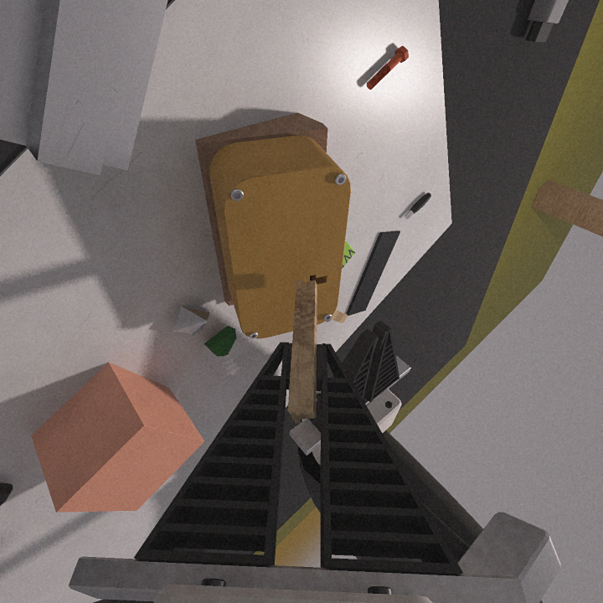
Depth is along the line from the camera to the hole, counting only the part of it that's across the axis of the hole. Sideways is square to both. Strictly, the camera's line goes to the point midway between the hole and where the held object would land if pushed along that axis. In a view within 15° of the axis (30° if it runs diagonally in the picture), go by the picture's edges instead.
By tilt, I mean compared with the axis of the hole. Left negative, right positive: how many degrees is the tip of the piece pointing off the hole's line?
20°
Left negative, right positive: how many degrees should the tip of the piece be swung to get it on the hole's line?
-20°
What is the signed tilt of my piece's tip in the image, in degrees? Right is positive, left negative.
20°
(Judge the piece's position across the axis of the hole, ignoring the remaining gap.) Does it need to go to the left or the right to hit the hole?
right
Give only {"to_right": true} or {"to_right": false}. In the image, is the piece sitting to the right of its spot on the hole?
{"to_right": false}
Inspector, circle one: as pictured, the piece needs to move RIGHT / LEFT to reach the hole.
Right
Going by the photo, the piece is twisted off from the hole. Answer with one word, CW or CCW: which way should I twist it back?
CW
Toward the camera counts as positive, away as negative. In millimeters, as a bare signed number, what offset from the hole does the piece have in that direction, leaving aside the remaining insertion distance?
7.4
